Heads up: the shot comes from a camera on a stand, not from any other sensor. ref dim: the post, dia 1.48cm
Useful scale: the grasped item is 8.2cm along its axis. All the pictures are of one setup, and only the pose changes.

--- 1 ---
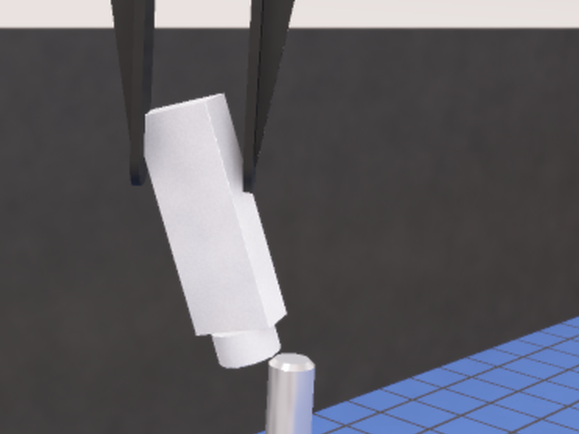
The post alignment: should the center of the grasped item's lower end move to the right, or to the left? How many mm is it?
13 mm right
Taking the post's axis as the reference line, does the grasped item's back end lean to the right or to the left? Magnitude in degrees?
18.6 deg left
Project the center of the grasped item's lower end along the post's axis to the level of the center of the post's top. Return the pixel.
(249, 368)

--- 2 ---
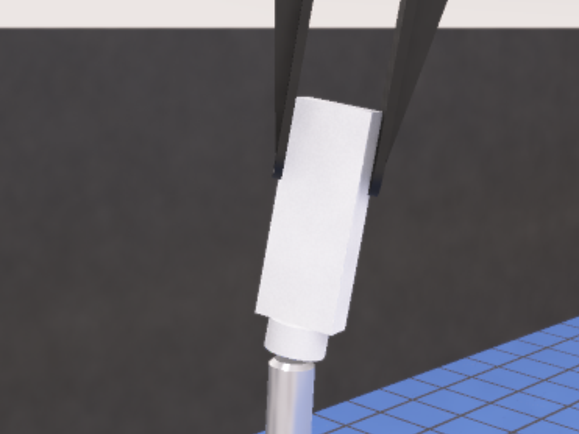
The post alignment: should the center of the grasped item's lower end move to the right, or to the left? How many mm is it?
1 mm left
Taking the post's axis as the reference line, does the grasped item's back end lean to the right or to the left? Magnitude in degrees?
6.9 deg right
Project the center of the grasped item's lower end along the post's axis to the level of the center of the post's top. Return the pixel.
(293, 356)

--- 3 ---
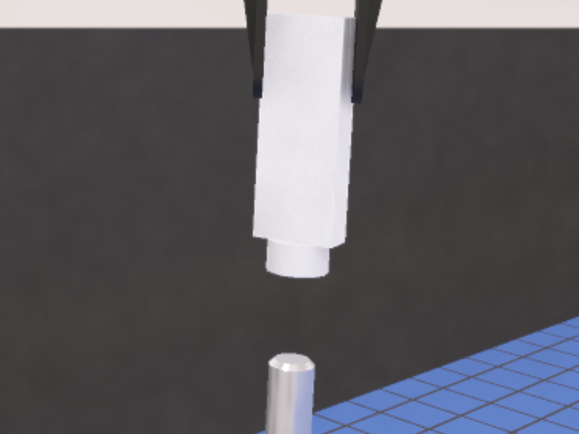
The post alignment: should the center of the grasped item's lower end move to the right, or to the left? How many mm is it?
0 mm
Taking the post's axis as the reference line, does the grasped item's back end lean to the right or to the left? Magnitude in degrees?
0.0 deg
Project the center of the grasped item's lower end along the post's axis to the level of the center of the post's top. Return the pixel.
(292, 358)

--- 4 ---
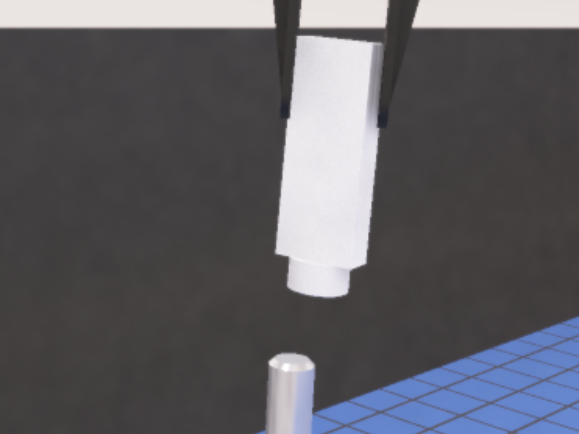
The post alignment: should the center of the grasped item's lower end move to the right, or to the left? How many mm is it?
7 mm left
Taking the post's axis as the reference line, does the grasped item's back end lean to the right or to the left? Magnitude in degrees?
2.1 deg right
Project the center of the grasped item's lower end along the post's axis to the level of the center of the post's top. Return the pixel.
(313, 353)

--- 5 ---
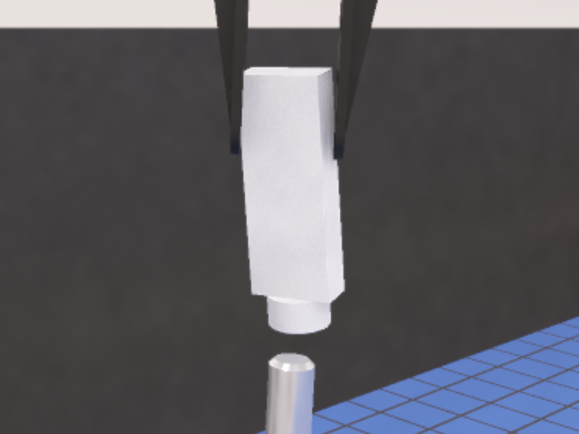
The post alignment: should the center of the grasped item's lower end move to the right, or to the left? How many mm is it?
2 mm left
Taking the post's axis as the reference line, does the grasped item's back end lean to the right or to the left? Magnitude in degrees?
6.4 deg left
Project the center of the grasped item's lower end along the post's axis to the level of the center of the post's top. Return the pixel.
(297, 361)

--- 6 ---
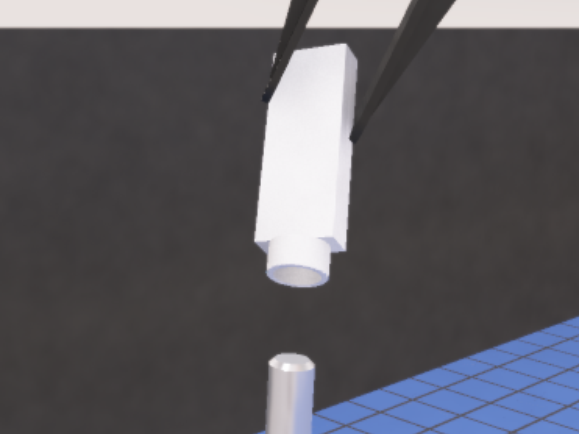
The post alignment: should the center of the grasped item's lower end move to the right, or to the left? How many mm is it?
0 mm
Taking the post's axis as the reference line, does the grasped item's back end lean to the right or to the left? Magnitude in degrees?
1.5 deg right
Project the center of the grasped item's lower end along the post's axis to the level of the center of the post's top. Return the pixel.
(292, 361)

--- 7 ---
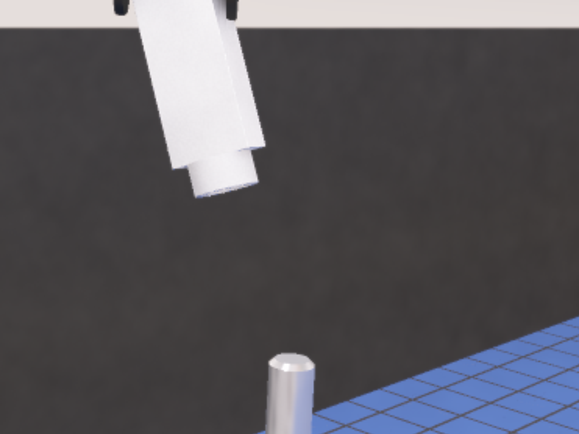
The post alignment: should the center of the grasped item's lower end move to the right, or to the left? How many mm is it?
23 mm right
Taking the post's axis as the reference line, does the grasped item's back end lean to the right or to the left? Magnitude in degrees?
16.9 deg left
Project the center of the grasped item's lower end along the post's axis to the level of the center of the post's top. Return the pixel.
(218, 371)
